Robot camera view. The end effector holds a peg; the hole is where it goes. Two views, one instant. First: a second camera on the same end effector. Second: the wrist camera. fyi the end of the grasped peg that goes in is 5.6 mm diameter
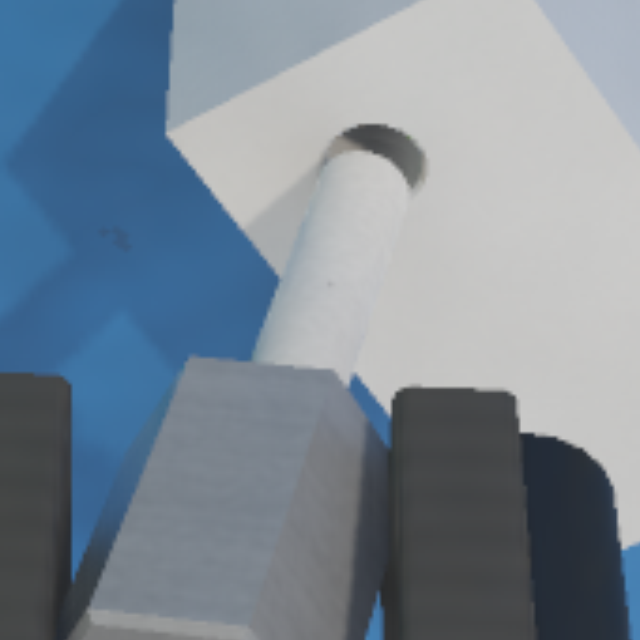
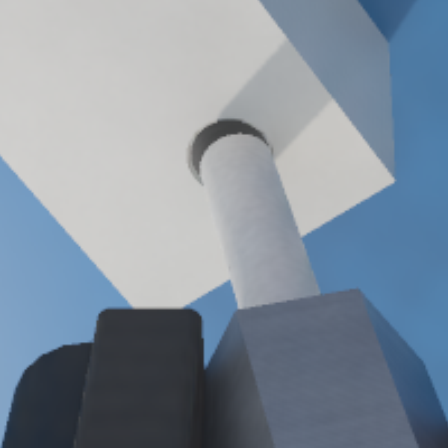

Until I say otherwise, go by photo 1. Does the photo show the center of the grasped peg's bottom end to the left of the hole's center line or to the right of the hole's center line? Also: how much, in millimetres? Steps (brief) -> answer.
Leading end at (363, 190), hole at (372, 168)
Gap along the axis ≈ 1.9 mm
Pushed straight in, it lands at (362, 171)
Its miss has a component of 9.8 px to the left
Scale that way ≈ 16.57 px/mm
Offset = 9.8 / 16.57 = 0.6 mm
Answer: left, 0.6 mm
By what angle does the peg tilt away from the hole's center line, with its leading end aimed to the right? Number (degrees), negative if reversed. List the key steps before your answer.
Leading end at (363, 190)
30 mm back along its center line: (256, 497)
If it were straight, that would be at (370, 528)
The difference has a component of 113.7 px to the left
At about 19.11 px/mm, that's 113.7 / 19.11 = 5.9 mm
Its rear end leans asin(5.9 / 30) = 11° that way, so its leading end points to the right
Answer: 11
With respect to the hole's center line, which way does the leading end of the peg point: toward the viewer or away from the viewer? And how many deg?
away, 3°
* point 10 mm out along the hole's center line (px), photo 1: (375, 269)
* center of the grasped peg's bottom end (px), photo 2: (236, 166)
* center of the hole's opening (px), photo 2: (230, 157)
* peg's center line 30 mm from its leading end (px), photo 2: (314, 409)
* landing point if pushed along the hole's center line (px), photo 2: (237, 153)
